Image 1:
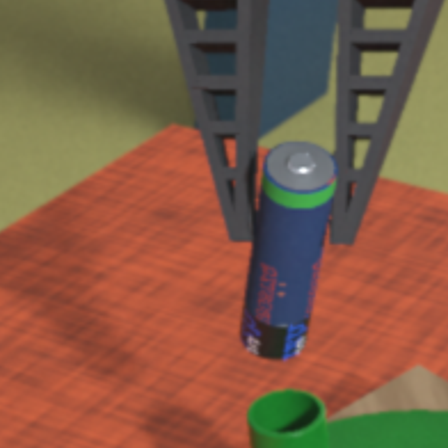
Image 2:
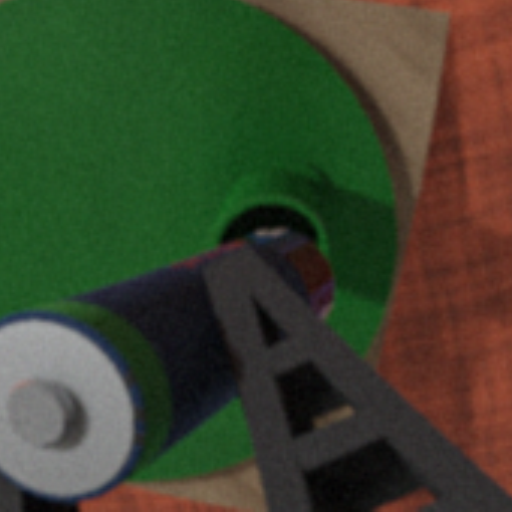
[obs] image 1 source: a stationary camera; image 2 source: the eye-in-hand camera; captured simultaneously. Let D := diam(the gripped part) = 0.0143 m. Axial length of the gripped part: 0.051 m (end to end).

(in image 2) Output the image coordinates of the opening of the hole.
[269, 252]
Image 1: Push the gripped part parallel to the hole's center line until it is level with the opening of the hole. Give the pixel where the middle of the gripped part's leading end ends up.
[280, 411]
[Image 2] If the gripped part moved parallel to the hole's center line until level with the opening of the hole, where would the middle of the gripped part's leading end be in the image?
[277, 249]
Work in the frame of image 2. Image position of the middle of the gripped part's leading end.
[276, 287]
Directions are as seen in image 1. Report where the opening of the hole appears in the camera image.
[285, 411]
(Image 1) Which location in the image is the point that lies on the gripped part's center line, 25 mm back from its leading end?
[286, 255]
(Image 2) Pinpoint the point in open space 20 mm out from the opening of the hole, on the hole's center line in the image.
[267, 290]
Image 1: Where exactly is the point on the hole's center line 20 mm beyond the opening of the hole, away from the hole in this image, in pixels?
[278, 336]
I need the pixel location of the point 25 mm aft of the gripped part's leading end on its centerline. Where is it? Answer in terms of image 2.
[193, 335]
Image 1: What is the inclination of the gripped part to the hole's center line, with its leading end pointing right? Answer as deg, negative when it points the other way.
-10
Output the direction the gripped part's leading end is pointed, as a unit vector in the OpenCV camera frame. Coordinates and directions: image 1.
[-0.01, 0.62, 0.79]
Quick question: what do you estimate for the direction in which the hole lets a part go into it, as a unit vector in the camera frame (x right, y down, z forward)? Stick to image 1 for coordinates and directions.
[0.15, 0.79, 0.59]
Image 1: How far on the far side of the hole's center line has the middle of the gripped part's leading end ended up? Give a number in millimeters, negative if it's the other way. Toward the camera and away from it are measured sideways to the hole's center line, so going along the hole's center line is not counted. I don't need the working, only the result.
0
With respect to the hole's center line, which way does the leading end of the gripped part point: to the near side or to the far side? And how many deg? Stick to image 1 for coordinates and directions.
15 degrees to the far side
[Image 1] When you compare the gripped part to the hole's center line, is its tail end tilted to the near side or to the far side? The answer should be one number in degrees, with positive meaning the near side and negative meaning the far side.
+15
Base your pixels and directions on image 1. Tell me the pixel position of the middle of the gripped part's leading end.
[272, 335]
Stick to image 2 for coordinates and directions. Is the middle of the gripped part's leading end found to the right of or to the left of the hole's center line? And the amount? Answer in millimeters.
1 mm right
